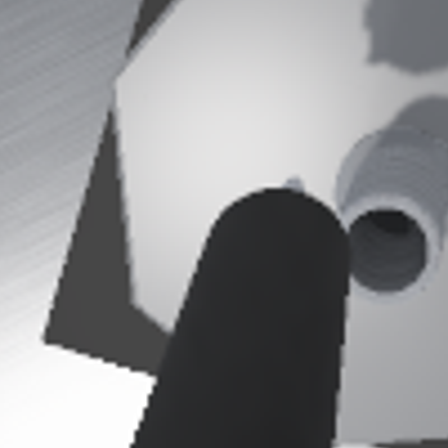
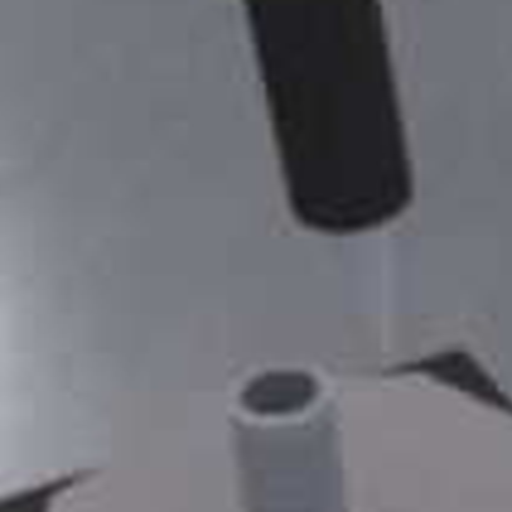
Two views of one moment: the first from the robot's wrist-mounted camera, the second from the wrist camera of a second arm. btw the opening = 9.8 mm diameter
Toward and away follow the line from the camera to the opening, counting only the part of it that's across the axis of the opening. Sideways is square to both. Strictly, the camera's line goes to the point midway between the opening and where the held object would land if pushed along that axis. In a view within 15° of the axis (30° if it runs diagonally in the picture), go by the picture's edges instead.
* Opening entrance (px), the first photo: (385, 250)
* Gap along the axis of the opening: 5.8 mm
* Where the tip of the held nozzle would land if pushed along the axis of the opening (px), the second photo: (387, 387)
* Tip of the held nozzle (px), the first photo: (294, 184)
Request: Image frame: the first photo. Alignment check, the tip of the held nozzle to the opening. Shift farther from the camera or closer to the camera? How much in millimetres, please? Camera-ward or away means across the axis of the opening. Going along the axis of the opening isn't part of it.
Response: Farther, 5.3 mm
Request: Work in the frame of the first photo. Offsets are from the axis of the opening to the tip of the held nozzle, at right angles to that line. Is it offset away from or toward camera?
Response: Toward
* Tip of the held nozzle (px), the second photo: (383, 348)
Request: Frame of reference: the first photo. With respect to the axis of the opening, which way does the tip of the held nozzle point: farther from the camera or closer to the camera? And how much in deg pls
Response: Closer, 1°
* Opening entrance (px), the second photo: (279, 391)
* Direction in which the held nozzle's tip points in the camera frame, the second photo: [0.11, 0.84, 0.53]
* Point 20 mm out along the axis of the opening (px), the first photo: (367, 319)
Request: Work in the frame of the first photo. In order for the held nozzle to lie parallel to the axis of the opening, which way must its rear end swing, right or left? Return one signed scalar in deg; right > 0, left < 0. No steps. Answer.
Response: -5
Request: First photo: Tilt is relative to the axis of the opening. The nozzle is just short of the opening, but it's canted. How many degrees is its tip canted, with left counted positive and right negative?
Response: +5°
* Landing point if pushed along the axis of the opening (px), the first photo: (302, 169)
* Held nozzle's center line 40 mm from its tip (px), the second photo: (321, 47)
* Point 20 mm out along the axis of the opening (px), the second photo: (259, 251)
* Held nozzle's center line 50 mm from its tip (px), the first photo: (243, 410)
